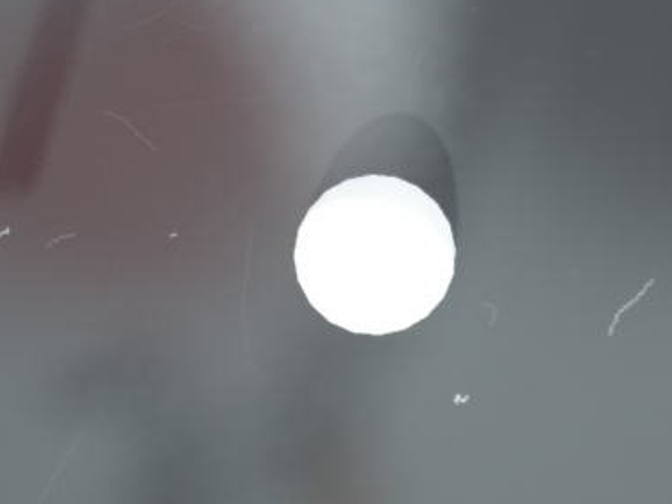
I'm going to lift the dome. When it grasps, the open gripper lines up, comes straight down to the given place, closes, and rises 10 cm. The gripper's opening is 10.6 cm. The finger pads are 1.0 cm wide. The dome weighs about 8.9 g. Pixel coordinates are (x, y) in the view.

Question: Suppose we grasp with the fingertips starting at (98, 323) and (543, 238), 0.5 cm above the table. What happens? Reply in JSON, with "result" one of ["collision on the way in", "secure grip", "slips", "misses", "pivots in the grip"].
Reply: {"result": "secure grip"}
